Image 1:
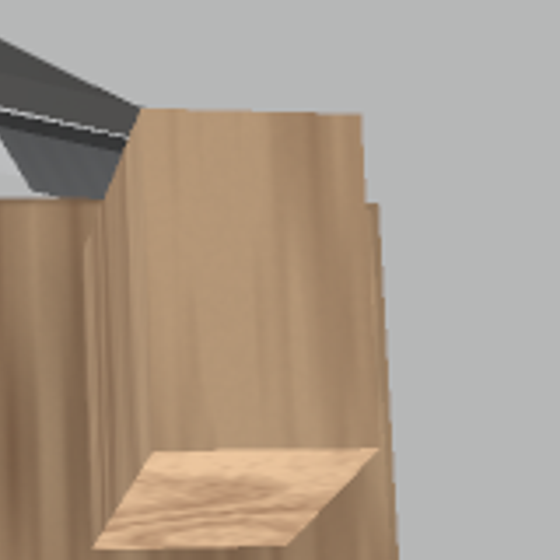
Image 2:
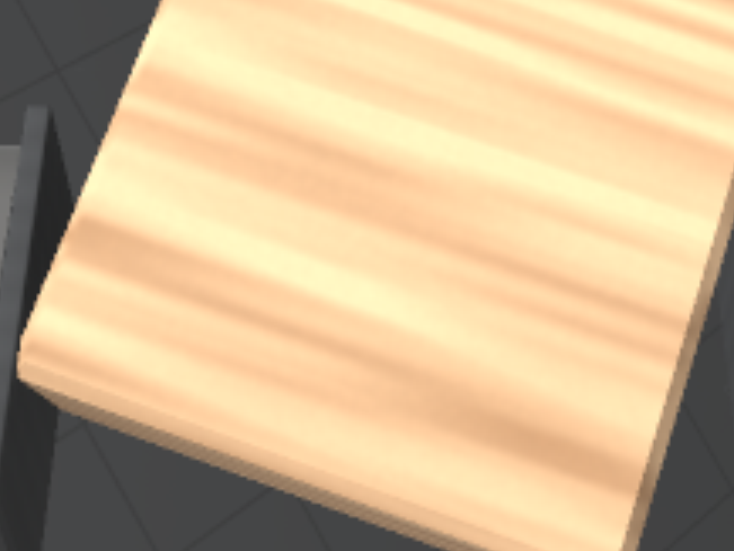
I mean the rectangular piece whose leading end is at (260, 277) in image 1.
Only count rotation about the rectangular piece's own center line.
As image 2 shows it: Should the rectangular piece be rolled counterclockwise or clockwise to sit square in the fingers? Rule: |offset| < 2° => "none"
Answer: Counterclockwise

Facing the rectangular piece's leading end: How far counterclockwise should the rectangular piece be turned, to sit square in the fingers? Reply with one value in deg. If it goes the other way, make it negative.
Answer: -19
